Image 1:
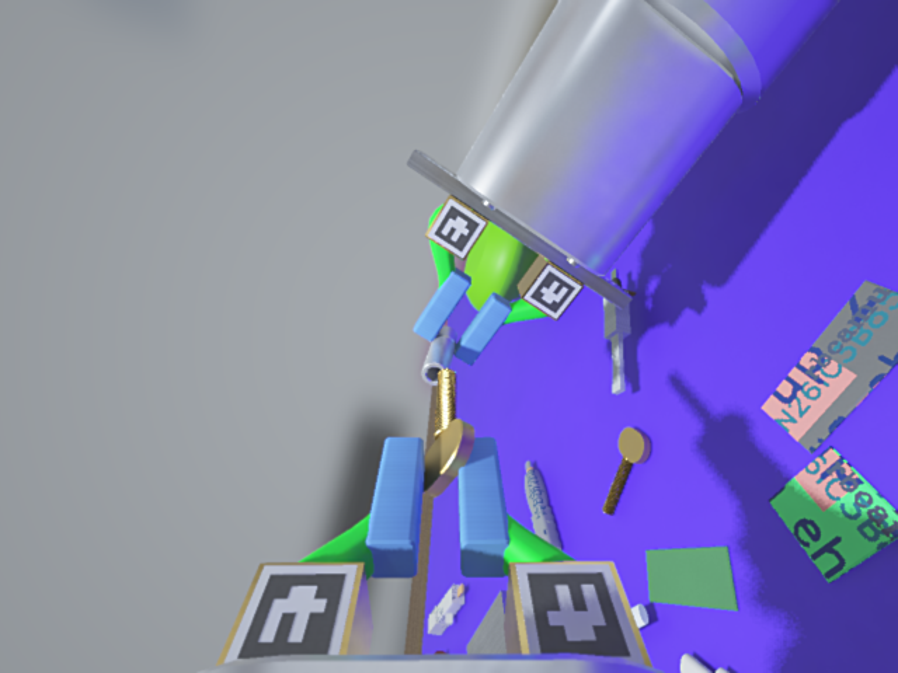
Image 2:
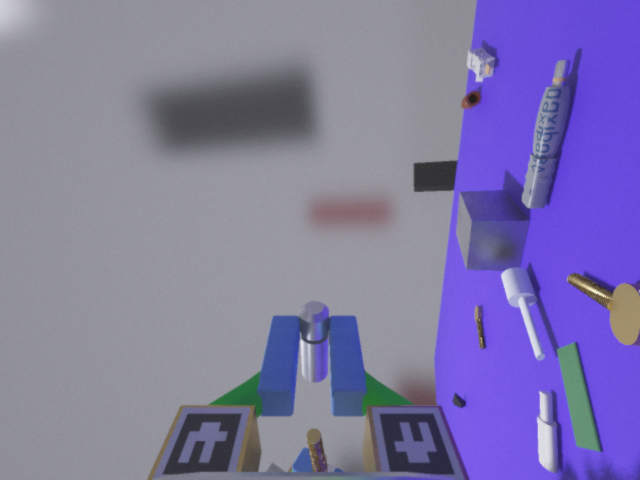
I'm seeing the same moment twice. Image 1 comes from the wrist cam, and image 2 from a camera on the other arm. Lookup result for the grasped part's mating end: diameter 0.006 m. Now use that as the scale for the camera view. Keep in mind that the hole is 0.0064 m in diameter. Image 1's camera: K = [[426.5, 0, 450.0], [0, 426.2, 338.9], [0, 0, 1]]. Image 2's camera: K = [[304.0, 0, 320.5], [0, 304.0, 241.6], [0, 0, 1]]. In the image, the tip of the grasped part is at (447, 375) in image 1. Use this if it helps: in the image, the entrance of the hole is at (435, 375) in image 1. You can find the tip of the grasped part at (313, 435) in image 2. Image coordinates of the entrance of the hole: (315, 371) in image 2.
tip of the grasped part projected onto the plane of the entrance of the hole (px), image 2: (312, 407)
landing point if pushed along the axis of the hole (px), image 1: (454, 346)
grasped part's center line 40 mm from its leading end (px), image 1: (445, 469)
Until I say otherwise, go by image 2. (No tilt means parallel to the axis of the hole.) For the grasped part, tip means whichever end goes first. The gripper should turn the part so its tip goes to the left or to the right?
So the tip goes to the right.
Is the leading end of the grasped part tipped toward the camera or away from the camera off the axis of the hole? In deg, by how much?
away, 3°
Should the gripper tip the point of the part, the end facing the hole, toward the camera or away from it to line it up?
Toward the camera
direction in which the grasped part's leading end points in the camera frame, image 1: [0.01, -0.46, 0.89]
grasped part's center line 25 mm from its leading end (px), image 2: (320, 469)
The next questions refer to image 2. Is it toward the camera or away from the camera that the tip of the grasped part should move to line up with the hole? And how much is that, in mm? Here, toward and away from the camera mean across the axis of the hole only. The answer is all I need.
away, 14.0 mm
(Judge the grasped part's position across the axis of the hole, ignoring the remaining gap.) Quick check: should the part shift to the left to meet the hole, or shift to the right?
It should shift to the right.
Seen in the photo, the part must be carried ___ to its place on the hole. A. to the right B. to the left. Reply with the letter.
A
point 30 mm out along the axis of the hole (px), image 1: (420, 426)
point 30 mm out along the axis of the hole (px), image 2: (315, 414)
